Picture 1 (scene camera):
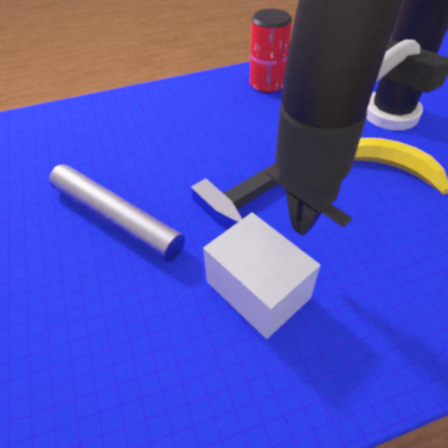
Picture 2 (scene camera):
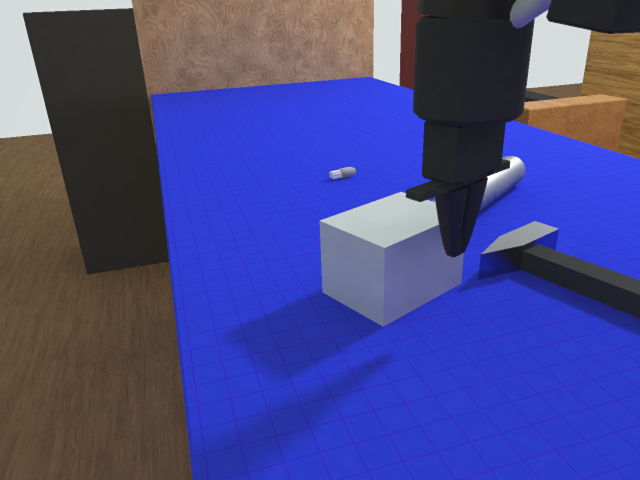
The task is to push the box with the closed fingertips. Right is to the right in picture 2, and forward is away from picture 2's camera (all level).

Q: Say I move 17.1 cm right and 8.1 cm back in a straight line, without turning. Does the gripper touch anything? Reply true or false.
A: false
